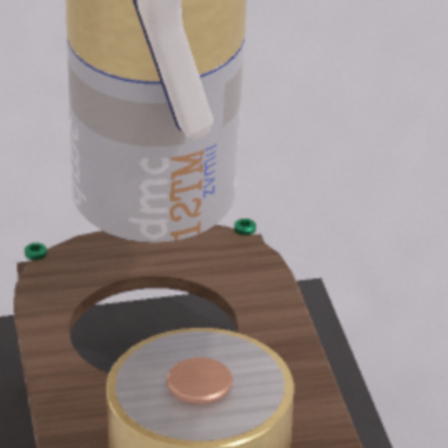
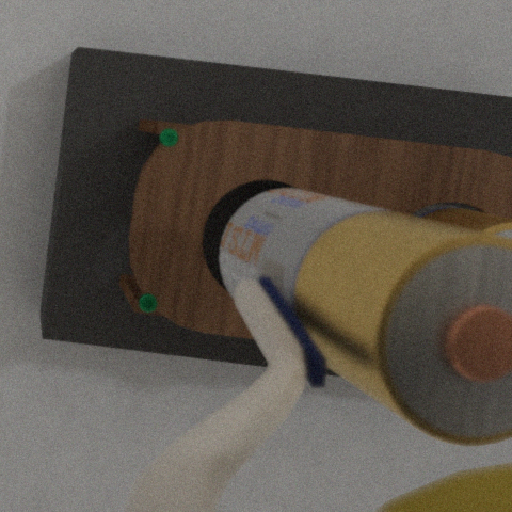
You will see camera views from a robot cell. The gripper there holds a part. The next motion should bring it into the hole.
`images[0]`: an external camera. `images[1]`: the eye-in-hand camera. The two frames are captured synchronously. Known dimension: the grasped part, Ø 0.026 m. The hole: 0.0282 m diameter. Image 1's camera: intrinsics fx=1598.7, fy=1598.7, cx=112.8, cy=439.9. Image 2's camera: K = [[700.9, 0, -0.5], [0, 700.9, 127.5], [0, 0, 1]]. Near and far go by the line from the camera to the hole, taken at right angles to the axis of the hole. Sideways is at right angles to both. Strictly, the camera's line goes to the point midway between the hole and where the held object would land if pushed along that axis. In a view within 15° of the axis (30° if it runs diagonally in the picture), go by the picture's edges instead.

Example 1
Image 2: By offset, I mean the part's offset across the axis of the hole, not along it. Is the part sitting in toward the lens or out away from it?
in
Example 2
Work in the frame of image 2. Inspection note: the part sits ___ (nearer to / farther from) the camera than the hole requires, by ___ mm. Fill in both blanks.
Nearer to, 4.9 mm
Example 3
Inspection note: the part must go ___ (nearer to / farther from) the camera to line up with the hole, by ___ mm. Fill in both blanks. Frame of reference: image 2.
Farther from, 4.9 mm
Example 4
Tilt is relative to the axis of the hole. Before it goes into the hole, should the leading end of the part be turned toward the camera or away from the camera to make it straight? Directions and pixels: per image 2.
away
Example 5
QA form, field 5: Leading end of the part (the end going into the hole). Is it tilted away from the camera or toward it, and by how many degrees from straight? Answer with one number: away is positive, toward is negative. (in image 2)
-5°
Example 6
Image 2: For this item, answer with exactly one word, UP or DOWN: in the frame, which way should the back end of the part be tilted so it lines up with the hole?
DOWN
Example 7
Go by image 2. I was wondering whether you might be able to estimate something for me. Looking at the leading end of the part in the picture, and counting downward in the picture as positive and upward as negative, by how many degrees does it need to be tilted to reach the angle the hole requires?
-3°
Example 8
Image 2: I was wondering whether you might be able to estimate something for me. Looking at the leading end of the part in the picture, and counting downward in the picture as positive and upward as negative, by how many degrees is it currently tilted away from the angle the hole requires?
+3°
